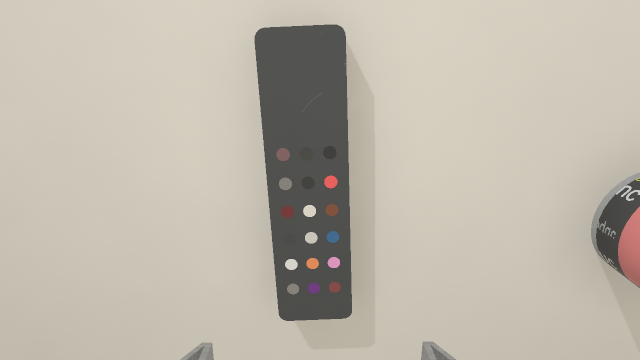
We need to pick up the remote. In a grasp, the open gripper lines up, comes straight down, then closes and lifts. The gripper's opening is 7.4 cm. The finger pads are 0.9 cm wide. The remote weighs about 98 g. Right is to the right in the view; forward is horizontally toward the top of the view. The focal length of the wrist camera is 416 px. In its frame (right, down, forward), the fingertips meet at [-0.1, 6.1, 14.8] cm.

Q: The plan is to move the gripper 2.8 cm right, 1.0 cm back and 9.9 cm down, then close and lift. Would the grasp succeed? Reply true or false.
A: false
